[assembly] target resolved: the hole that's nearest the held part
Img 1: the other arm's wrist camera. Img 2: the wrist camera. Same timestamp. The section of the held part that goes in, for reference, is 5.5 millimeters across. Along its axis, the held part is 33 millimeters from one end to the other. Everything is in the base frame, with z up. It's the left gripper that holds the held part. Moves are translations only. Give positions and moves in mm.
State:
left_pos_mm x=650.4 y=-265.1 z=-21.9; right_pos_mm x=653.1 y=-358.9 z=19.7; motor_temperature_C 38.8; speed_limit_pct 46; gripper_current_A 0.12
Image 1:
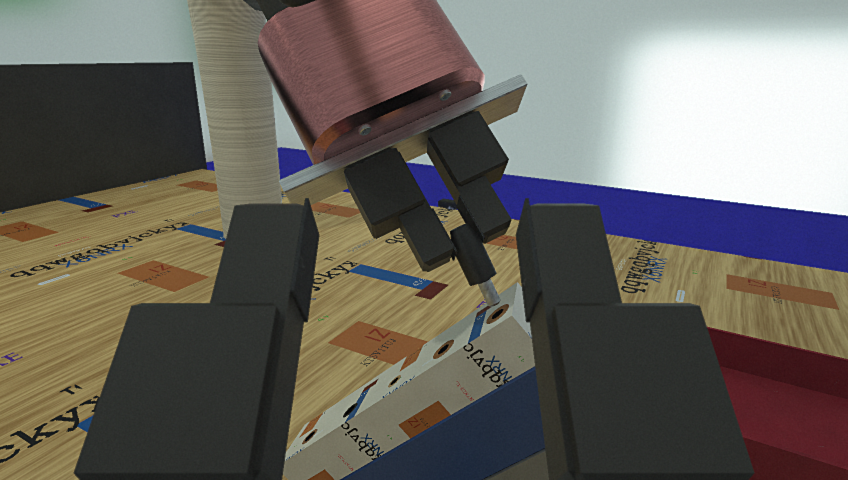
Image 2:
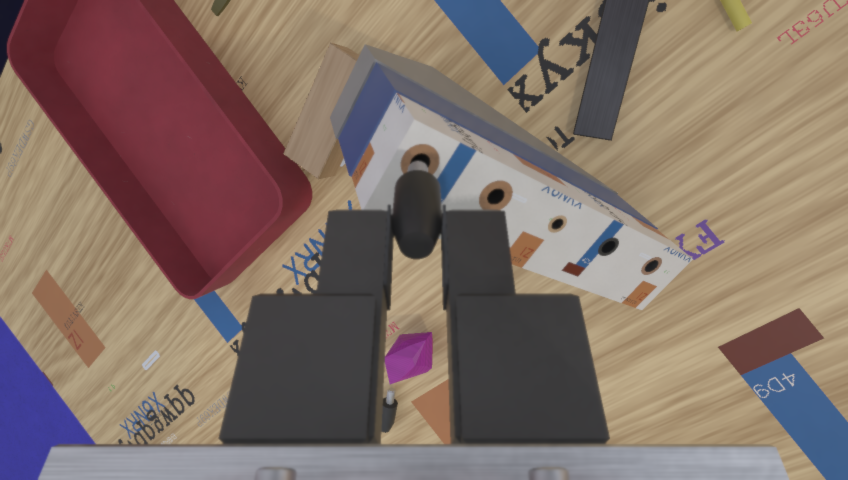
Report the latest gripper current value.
0.12 A
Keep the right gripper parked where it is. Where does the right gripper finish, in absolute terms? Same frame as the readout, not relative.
x=653.1 y=-358.9 z=19.7
